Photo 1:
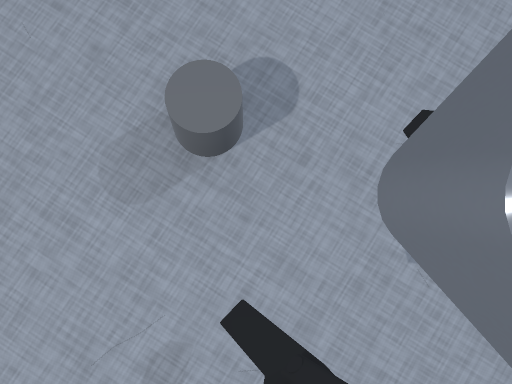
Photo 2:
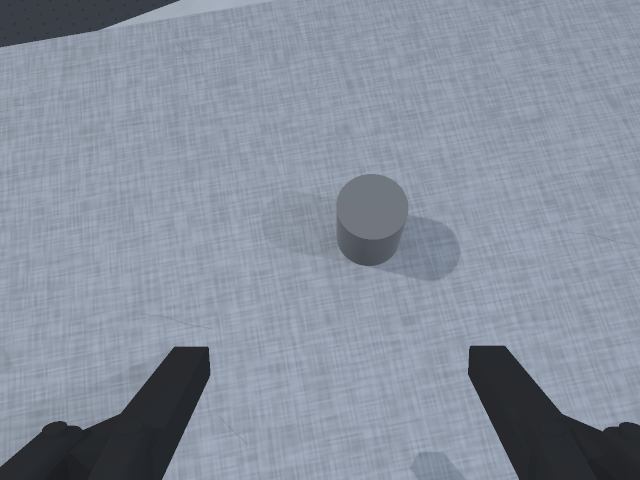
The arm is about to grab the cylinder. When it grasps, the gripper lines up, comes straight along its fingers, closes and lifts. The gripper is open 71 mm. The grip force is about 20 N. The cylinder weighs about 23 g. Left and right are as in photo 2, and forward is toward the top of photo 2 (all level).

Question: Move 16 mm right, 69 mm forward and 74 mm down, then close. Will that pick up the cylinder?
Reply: Yes

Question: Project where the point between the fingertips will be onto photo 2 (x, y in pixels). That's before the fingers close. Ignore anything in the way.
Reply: (371, 229)
